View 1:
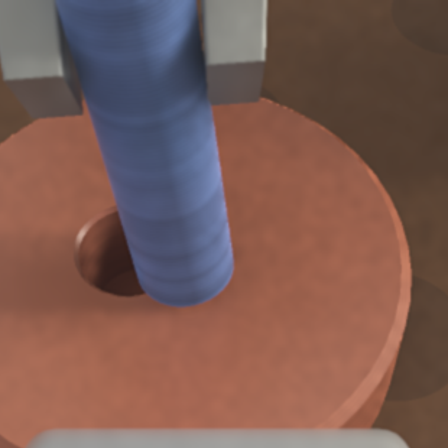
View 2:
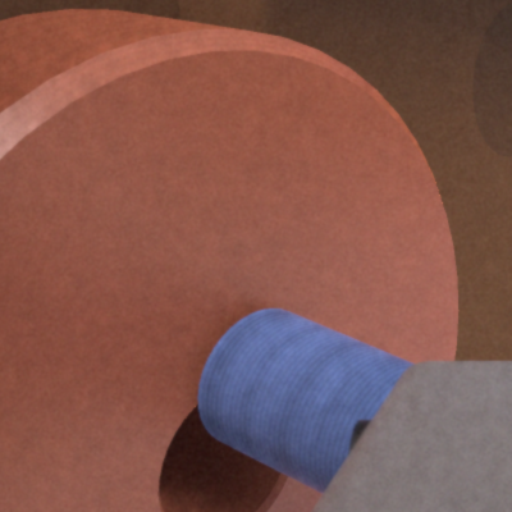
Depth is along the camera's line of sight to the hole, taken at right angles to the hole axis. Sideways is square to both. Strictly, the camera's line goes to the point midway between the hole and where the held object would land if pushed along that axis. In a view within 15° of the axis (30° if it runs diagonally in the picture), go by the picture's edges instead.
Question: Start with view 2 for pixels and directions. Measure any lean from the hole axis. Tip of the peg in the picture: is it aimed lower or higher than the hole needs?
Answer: higher
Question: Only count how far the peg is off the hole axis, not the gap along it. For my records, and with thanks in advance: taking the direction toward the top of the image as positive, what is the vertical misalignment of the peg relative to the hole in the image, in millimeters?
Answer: +9 mm
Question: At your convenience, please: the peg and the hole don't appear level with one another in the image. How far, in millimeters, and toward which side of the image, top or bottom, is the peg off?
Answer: Toward the top, 9 mm
